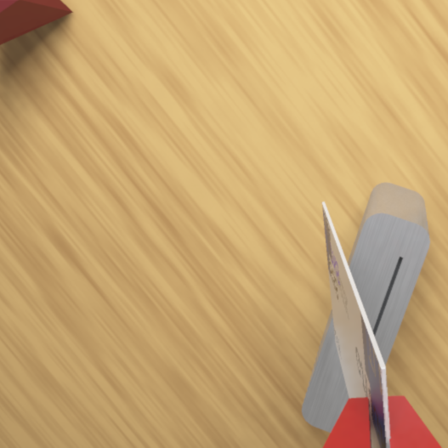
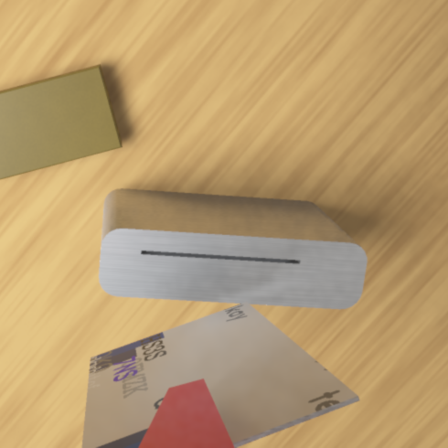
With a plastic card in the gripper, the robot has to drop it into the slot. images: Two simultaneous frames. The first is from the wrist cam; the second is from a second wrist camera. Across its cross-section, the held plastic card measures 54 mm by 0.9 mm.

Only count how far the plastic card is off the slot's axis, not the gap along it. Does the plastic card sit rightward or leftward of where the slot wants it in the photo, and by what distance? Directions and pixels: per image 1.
Leftward, 20 mm
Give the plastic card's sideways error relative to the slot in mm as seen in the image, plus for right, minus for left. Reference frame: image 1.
-20 mm
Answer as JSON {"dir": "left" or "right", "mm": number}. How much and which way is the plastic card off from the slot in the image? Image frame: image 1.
{"dir": "left", "mm": 20}
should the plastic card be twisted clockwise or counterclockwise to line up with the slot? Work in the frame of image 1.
clockwise
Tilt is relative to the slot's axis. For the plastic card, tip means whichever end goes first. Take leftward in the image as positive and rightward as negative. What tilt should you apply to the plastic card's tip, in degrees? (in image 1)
-16°
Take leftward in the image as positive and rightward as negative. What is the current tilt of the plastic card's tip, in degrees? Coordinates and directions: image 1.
16°
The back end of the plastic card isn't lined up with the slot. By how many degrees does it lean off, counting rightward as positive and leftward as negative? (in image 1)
+16°
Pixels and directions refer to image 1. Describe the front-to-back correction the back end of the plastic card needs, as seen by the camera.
Leaning toward the camera
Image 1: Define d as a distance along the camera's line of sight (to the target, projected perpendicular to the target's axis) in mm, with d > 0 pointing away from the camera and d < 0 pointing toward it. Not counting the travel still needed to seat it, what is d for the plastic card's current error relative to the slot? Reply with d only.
-19
